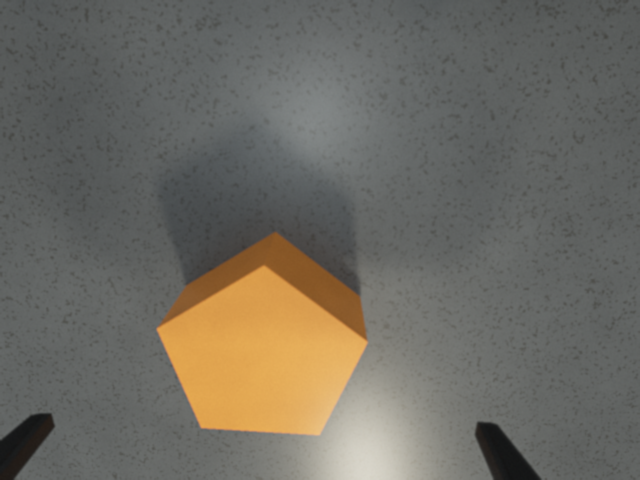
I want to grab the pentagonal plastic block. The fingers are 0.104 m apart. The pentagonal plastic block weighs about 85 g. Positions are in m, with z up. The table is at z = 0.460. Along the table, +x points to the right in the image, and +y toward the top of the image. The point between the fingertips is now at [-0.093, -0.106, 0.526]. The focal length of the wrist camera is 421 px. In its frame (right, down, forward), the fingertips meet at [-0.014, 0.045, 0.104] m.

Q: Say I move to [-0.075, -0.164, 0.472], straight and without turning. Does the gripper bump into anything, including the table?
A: No
